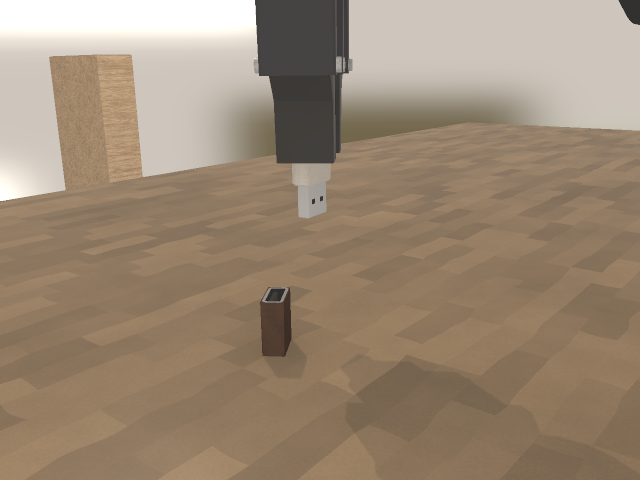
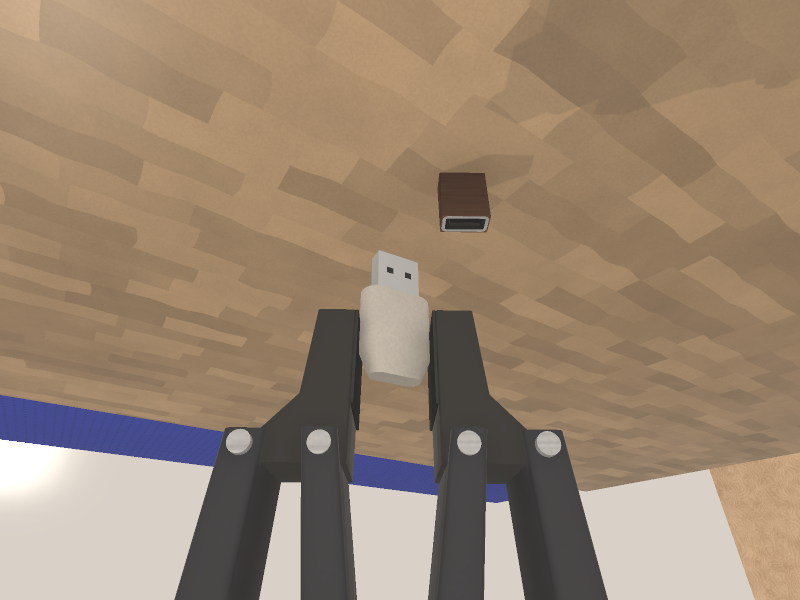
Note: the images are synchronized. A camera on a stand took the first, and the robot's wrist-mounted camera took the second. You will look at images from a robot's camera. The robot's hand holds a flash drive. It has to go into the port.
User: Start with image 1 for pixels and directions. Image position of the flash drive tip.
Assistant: [312, 214]
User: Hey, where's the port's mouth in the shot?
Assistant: [275, 294]
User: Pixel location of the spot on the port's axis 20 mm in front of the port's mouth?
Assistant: [273, 238]
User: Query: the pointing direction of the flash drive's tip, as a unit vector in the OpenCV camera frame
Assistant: [0.02, 0.96, 0.27]
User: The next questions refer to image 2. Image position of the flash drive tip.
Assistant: [395, 260]
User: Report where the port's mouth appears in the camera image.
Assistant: [465, 224]
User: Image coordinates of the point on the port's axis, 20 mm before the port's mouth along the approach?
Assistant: [470, 274]
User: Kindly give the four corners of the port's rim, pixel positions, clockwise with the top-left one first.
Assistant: [446, 218], [486, 218], [483, 229], [444, 229]
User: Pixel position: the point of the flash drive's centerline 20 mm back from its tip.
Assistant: [395, 324]
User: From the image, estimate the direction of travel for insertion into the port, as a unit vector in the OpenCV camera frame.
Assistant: [0.00, -0.84, 0.54]
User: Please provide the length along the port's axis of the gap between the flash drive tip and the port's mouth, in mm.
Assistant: 23.1
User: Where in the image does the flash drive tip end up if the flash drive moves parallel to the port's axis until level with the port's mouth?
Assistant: [395, 199]
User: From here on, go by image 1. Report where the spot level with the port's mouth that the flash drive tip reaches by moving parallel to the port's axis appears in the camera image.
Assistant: [313, 274]
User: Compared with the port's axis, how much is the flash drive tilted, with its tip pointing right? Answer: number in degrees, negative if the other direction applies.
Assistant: 0
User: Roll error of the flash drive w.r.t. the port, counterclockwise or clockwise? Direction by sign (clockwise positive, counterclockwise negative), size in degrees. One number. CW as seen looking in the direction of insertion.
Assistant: +27
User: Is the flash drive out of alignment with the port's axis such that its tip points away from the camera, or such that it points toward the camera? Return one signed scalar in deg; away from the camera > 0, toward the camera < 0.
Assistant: 0
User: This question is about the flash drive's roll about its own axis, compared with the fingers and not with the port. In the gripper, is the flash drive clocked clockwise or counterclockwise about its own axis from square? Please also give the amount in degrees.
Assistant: 27 degrees clockwise
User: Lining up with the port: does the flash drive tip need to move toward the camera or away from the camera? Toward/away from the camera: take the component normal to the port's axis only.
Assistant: Toward
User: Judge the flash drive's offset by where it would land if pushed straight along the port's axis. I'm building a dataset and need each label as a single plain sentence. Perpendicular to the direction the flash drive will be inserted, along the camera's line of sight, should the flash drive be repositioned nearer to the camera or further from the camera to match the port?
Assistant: It should be repositioned nearer to the camera.
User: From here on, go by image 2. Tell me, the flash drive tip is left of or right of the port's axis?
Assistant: Left
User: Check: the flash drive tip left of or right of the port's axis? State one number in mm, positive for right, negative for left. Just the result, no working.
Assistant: -21.0
